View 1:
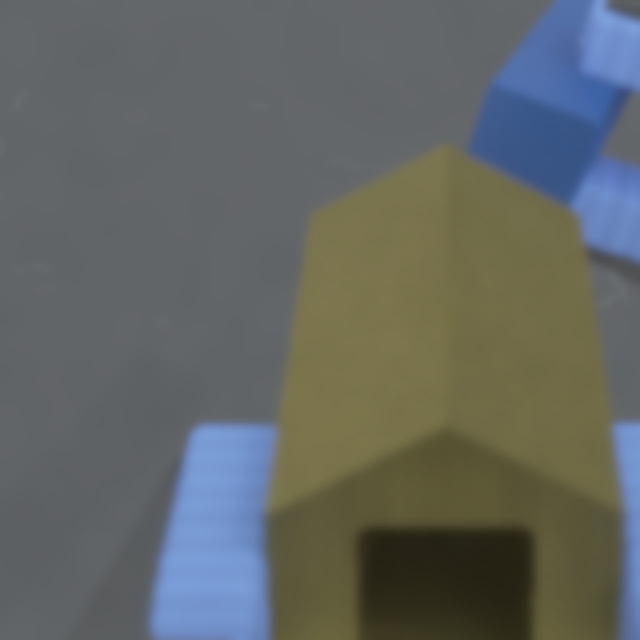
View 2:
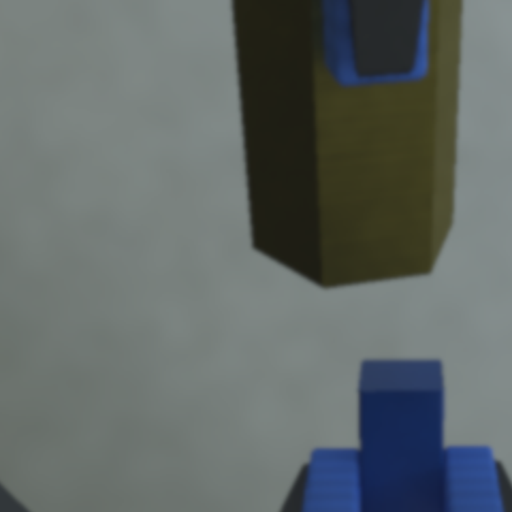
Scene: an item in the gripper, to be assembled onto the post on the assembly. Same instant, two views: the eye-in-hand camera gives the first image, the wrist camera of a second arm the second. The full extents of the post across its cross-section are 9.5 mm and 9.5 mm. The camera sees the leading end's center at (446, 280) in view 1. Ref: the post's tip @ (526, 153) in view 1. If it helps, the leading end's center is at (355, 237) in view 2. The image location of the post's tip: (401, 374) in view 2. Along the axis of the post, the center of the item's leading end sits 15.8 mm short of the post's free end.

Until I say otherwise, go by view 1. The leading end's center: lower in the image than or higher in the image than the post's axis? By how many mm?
4 mm lower

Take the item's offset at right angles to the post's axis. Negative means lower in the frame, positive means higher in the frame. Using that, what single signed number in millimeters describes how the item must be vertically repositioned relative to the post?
+4 mm

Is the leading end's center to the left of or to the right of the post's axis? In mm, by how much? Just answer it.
3 mm left

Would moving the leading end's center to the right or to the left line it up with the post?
Right

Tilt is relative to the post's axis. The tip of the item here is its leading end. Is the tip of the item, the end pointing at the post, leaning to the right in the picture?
No

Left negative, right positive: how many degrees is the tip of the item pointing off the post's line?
-15°

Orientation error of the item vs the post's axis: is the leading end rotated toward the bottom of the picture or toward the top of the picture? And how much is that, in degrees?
4° up

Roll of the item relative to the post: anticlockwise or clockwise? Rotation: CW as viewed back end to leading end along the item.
Anticlockwise

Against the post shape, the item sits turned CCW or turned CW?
CCW
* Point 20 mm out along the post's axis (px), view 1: (463, 253)
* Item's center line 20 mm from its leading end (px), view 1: (445, 432)
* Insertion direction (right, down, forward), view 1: [0.24, -0.32, 0.92]
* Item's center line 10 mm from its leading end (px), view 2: (354, 154)
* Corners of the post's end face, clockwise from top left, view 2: (361, 359), (441, 358), (444, 390), (357, 391)
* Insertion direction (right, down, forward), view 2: [0.00, 0.96, 0.27]
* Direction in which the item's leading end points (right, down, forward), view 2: [-0.02, 0.86, 0.52]
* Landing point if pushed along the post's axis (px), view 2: (358, 371)
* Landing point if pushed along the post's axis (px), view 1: (497, 200)
